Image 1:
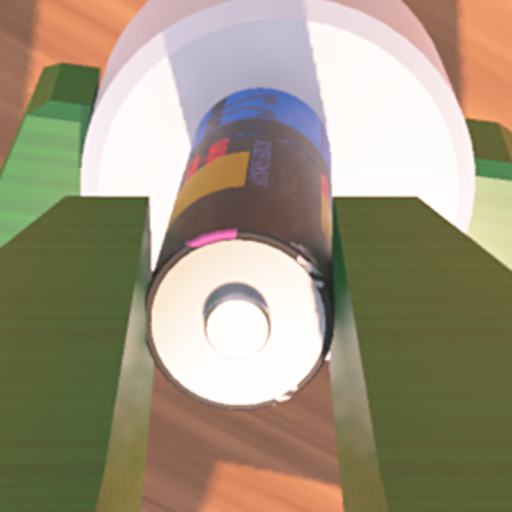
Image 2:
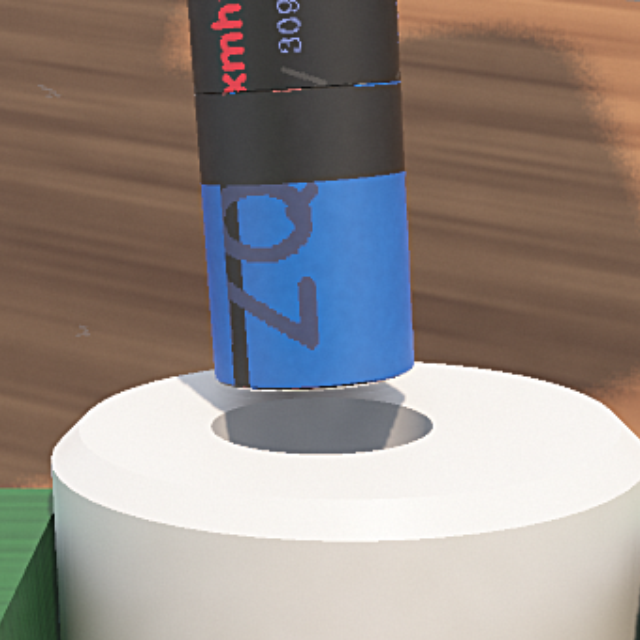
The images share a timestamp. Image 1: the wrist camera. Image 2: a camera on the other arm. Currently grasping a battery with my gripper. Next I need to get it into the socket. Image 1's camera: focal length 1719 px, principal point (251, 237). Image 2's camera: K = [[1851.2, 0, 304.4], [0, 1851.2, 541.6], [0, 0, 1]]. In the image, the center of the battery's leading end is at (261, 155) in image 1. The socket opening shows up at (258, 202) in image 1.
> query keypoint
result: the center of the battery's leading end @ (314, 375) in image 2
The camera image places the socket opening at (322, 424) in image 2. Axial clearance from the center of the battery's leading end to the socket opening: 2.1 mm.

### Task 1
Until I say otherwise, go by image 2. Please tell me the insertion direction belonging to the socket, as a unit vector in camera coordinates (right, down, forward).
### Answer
[0.01, 0.95, 0.32]
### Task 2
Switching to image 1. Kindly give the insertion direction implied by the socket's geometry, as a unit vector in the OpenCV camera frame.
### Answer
[-0.01, -0.37, 0.93]
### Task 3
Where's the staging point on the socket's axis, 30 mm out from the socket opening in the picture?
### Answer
(262, 321)
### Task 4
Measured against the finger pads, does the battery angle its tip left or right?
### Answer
right
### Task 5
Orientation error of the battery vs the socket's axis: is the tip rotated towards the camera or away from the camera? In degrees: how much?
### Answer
5 degrees away
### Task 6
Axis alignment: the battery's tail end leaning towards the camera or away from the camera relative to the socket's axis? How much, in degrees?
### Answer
5 degrees towards
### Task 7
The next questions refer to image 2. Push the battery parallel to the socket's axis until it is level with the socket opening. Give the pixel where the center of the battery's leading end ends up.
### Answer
(314, 403)
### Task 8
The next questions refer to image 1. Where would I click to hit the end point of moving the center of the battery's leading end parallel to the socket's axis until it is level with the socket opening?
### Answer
(261, 149)
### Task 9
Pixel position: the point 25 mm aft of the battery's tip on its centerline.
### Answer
(251, 226)
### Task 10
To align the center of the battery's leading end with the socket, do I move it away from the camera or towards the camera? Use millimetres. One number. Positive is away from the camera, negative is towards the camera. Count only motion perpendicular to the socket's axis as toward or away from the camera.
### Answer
+5.8
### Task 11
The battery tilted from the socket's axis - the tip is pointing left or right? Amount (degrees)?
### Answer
2 degrees right
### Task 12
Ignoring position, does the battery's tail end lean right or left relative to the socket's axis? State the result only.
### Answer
left
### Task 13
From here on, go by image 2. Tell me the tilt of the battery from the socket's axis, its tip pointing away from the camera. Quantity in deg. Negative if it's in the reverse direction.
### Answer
-4
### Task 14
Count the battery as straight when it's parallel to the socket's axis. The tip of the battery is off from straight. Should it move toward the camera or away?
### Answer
away
